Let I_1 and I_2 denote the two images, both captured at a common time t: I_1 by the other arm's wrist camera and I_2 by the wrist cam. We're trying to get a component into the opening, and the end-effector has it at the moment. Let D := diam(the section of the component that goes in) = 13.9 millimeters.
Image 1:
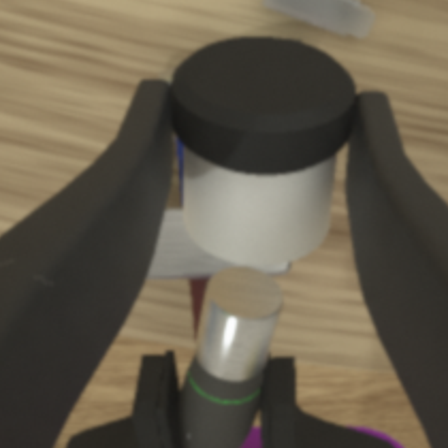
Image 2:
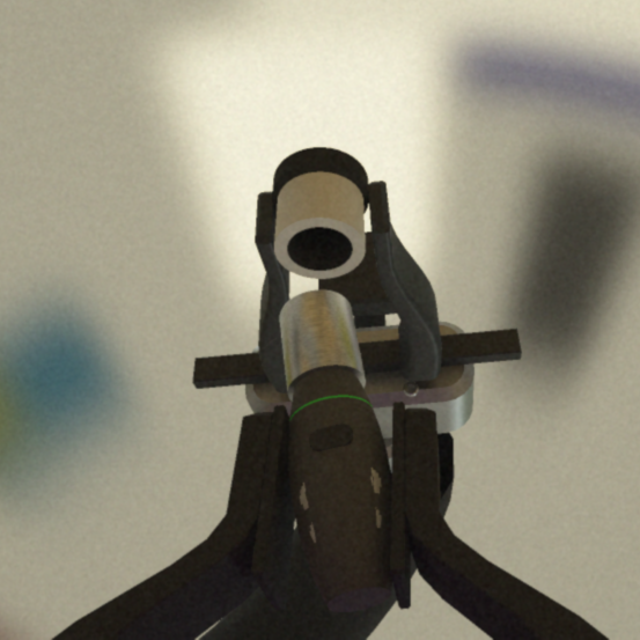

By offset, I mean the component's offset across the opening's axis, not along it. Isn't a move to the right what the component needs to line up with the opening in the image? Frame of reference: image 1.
Yes

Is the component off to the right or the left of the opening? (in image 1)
It's off to the left.

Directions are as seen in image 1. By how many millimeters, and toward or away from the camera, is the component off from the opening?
12.1 mm away from the camera.

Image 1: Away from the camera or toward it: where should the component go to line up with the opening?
Toward it

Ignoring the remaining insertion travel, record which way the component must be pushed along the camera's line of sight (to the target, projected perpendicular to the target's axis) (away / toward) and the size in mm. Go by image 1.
Toward, 12.1 mm

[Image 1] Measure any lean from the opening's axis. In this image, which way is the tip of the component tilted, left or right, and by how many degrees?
Right, 7.9 degrees
